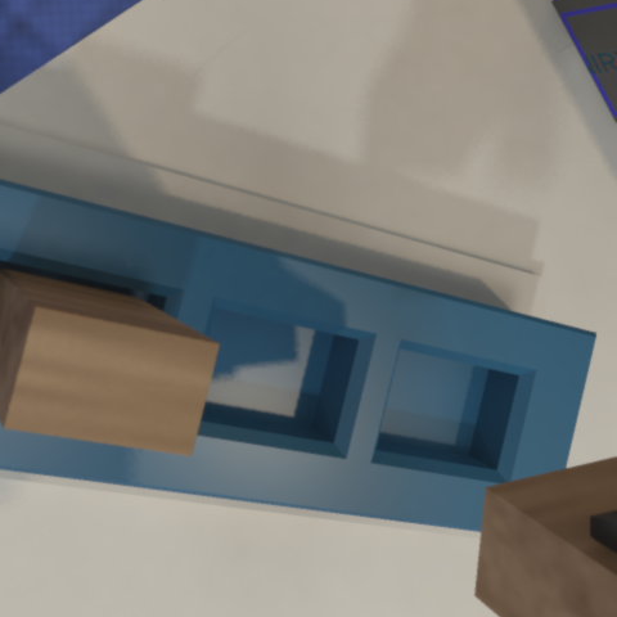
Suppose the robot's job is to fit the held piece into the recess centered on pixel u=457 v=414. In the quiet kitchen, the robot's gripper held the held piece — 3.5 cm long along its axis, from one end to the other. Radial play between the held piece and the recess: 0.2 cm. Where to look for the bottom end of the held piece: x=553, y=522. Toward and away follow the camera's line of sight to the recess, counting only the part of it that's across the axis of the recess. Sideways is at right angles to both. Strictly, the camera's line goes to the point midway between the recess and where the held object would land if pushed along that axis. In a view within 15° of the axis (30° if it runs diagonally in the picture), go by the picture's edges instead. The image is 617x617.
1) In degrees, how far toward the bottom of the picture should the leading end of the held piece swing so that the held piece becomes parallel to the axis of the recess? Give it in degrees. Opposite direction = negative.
5
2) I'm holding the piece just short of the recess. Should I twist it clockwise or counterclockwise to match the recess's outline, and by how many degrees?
Clockwise, 16 degrees.
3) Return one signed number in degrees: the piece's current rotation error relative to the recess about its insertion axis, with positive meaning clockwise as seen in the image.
-16
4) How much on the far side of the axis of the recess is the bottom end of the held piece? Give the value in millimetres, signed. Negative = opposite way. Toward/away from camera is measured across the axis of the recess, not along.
-17
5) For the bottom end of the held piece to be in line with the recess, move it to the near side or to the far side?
far side
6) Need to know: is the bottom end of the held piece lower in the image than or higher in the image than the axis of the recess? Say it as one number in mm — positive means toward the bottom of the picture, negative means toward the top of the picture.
9
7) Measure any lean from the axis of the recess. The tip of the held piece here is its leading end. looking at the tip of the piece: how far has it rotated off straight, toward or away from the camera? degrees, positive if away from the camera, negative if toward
-5°
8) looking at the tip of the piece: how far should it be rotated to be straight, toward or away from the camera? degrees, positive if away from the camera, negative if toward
+5°
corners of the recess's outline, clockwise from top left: x=406, y=351, x=526, y=378, x=504, y=474, x=381, y=453
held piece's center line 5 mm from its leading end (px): x=584, y=542
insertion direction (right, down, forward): [-0.34, -0.05, 0.94]
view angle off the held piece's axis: 57°
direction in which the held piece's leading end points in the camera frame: [-0.37, -0.16, 0.91]
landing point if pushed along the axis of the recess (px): x=375, y=424
